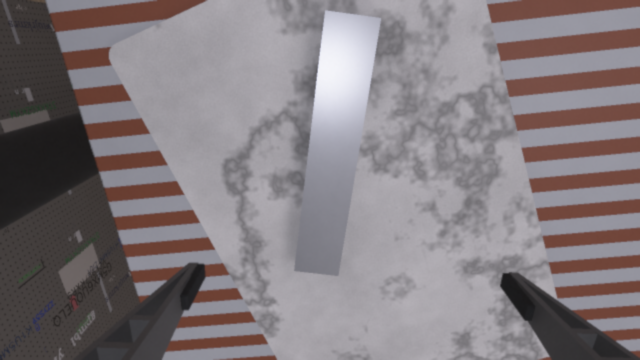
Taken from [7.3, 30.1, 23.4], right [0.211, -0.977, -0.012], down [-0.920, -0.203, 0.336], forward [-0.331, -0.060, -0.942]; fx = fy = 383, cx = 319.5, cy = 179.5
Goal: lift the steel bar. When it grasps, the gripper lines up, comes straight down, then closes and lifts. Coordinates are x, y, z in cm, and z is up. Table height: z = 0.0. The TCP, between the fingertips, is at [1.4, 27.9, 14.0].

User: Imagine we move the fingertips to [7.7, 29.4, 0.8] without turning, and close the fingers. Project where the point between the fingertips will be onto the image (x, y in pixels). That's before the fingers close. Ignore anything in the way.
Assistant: [339, 37]

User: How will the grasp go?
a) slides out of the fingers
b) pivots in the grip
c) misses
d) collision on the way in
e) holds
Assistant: b

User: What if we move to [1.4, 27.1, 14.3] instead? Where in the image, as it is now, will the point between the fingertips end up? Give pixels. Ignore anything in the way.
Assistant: [382, 286]

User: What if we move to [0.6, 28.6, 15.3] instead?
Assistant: [325, 323]

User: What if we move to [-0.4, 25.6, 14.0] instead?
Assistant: [415, 338]

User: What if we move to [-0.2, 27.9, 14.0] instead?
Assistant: [340, 317]

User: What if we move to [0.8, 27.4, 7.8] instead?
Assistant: [351, 207]

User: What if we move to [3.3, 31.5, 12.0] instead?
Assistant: [252, 164]

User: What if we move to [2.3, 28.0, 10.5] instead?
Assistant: [350, 199]
